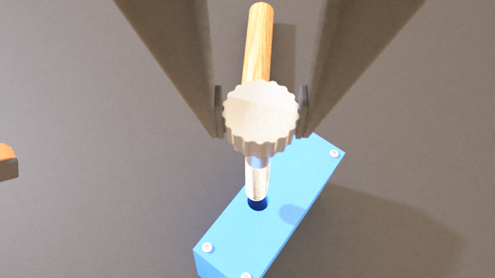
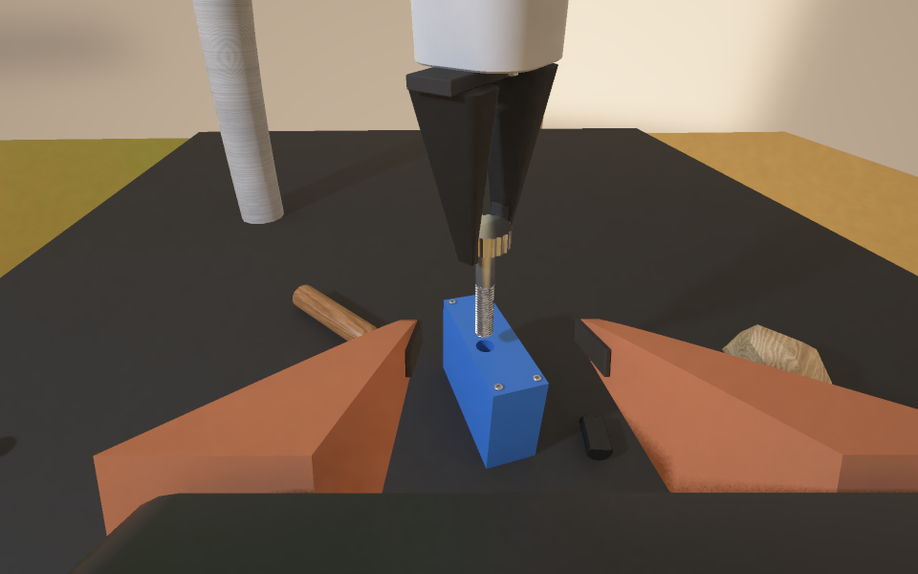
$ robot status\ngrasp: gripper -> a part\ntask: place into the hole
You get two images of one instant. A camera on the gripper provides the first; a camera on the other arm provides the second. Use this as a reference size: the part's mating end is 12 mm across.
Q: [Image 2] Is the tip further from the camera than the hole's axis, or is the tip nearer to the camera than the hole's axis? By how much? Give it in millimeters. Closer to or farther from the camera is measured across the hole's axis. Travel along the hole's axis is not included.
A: 1.7 mm nearer

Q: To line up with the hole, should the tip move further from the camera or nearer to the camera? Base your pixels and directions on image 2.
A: further

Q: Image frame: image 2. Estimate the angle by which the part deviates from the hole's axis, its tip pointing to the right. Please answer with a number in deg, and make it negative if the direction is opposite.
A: +2

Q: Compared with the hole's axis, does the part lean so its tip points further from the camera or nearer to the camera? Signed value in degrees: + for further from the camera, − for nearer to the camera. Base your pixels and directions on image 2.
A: +4

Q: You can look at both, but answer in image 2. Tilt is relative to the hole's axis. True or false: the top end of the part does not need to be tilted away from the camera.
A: False
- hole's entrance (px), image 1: [258, 200]
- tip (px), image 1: [256, 191]
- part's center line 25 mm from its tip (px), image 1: [257, 172]
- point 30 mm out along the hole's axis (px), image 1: [263, 179]
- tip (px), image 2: [484, 332]
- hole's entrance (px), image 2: [485, 345]
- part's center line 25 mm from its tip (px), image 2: [484, 302]
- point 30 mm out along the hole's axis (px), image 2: [487, 310]
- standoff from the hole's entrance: 13.3 mm
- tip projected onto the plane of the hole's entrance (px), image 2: [482, 347]
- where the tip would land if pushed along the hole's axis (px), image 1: [254, 199]
